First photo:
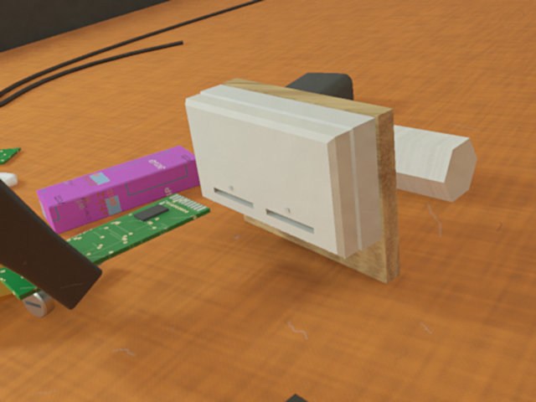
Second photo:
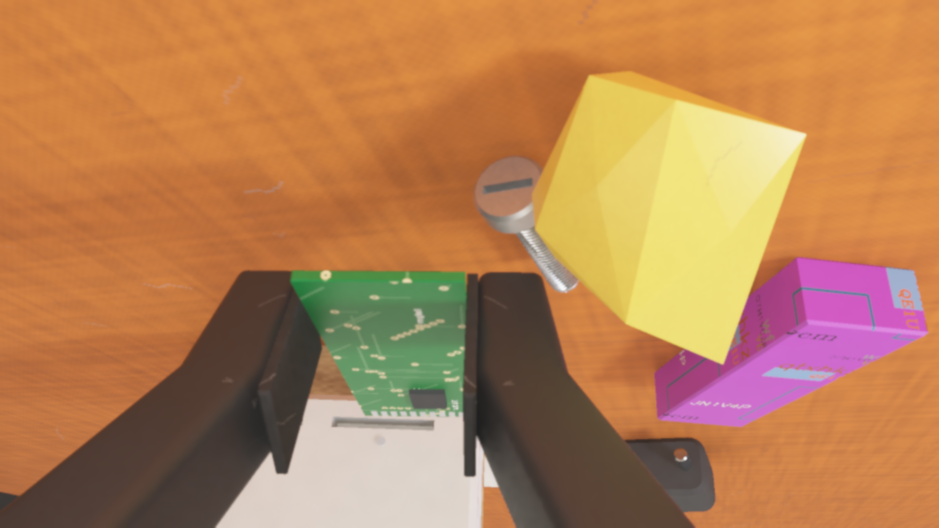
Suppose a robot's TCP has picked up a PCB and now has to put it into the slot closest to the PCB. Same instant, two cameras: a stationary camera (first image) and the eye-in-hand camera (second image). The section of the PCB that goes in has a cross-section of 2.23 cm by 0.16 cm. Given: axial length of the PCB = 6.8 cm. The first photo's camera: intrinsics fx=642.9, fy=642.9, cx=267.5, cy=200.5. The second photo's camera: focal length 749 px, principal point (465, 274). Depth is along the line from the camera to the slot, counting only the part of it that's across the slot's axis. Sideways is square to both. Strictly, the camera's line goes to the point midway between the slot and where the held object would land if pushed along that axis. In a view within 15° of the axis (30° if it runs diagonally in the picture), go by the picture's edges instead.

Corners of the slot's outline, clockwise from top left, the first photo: (213, 186), (253, 203), (254, 209), (214, 192)
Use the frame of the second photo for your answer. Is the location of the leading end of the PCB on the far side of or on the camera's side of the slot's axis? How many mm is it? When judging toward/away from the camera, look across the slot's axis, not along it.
4.5 mm to the camera's side
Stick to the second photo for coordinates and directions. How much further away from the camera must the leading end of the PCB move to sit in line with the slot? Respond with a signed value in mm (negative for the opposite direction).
4.5
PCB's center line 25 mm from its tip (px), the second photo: (407, 377)
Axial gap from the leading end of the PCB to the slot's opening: 11.2 mm
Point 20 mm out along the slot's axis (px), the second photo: (369, 398)
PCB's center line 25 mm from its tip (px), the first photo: (131, 229)
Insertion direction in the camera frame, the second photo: [0.04, 0.43, 0.90]
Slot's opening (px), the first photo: (233, 197)
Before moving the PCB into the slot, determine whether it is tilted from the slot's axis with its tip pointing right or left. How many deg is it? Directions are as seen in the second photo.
1° left
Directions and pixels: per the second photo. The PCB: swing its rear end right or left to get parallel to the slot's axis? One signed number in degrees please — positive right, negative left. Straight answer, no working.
-1
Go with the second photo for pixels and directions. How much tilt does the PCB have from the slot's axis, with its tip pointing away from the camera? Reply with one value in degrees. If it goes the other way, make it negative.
1
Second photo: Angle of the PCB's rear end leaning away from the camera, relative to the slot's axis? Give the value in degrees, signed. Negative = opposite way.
-1
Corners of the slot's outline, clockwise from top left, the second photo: (332, 416), (434, 420), (433, 430), (331, 427)
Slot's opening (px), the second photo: (382, 423)
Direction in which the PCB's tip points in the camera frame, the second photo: [0.02, 0.42, 0.91]
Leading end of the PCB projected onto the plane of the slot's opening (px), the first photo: (217, 190)
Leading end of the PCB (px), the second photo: (418, 413)
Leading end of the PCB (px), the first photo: (193, 202)
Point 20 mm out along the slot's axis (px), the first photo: (187, 219)
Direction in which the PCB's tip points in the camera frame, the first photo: [0.76, -0.37, 0.54]
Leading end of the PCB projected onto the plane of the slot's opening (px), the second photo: (423, 426)
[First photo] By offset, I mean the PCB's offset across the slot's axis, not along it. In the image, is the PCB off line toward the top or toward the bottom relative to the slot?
Toward the top
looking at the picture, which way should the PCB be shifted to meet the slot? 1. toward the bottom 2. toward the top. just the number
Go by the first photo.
1
